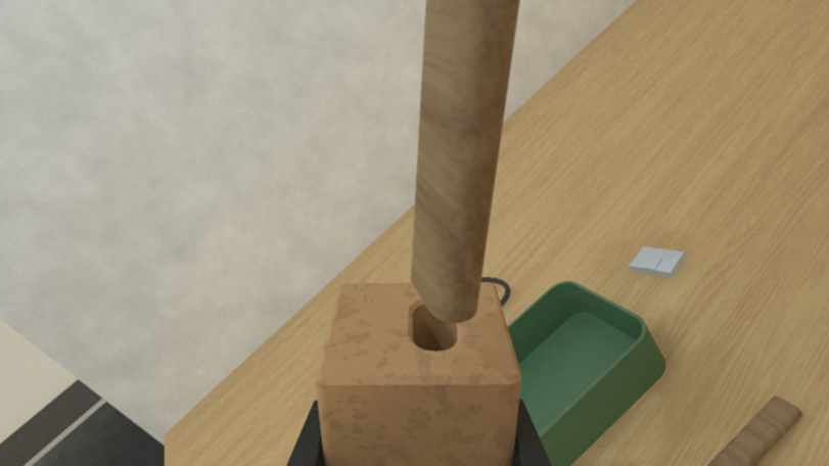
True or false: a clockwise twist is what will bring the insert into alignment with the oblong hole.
True
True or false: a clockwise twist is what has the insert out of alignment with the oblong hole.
False
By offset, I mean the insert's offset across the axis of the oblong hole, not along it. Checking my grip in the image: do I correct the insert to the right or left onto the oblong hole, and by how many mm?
Left, 1 mm
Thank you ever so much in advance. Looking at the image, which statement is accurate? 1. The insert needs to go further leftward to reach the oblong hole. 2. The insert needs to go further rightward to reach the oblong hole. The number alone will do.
1
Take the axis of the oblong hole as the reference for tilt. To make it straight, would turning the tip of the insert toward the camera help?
Yes
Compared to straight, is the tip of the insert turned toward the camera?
No
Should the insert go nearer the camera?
No
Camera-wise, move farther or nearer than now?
Farther
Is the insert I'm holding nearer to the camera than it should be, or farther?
It's nearer than it should be.
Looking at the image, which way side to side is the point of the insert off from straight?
Left
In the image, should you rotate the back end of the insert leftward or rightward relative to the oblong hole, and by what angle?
Leftward, 3°
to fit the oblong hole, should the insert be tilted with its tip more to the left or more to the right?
right
